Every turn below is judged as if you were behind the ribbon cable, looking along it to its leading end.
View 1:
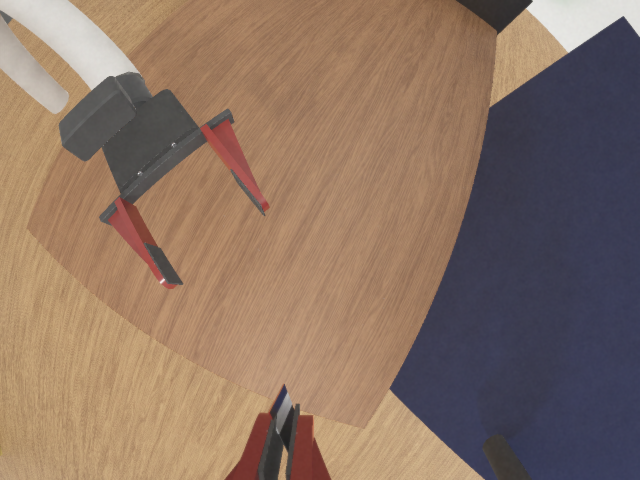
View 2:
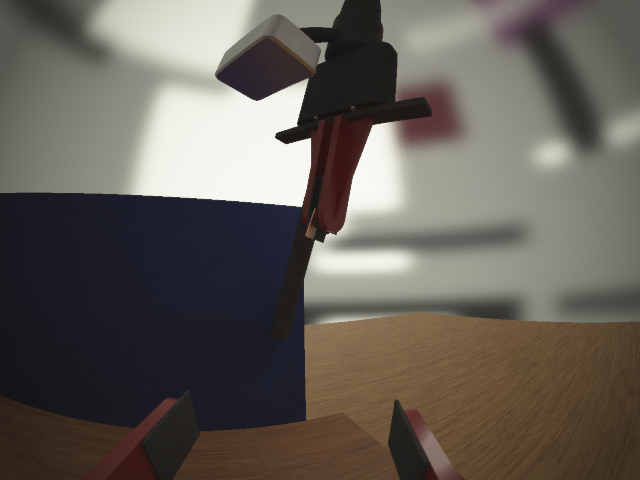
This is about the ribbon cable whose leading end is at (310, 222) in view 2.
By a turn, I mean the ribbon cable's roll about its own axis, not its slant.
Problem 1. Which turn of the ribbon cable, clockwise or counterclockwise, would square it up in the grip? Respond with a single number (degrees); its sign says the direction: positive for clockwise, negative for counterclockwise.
9
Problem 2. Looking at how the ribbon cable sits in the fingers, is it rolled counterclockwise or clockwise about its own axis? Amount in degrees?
Counterclockwise, 9 deg
